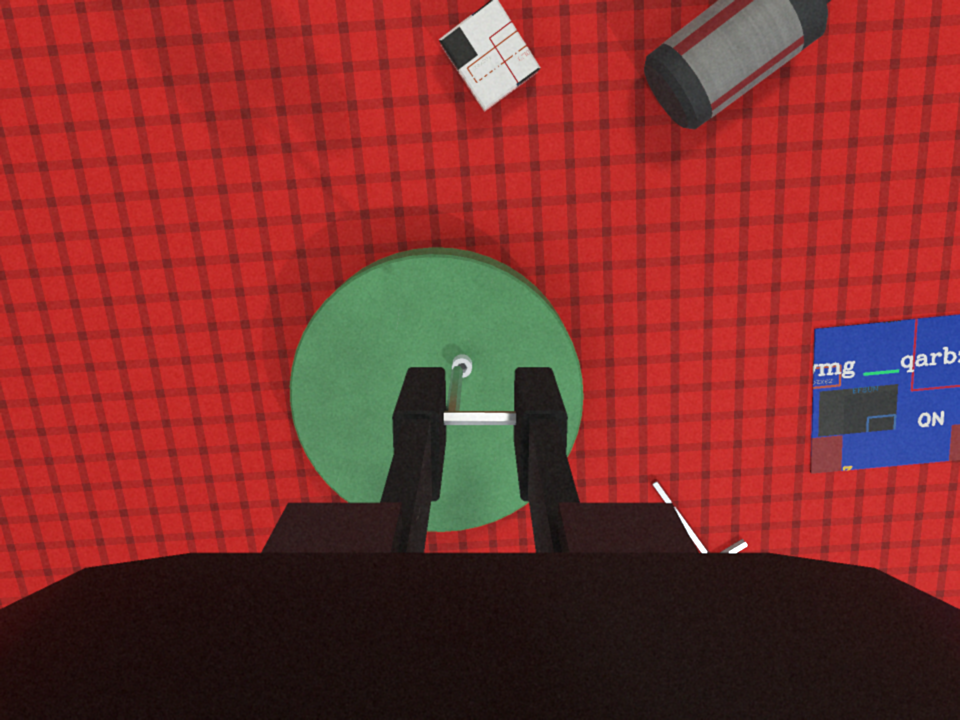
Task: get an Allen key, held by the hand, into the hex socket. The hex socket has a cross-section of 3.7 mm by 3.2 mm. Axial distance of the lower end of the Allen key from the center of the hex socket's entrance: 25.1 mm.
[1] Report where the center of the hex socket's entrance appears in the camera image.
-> (461, 368)

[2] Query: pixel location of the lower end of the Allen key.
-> (457, 370)

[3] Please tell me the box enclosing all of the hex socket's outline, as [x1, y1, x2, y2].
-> [456, 363, 467, 372]

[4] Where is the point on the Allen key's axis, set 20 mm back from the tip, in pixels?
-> (454, 391)

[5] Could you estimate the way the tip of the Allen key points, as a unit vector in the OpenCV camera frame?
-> [0.00, -0.24, 0.97]

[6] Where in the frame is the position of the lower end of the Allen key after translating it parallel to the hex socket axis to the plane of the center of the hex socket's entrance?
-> (459, 347)

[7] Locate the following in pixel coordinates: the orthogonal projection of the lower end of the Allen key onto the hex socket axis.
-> (459, 394)

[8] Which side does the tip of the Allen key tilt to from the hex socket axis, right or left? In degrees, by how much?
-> 0°

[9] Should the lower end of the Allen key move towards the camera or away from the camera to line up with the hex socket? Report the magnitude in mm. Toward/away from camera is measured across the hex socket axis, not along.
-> 6.7 mm away

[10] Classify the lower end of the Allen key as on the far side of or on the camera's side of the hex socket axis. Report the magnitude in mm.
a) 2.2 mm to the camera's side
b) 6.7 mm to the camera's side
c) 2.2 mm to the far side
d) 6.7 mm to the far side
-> b

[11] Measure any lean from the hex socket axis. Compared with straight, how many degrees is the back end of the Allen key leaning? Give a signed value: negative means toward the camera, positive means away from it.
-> -2°

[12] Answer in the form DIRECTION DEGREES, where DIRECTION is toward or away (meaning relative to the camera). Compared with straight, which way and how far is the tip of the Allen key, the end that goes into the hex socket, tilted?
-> away 2
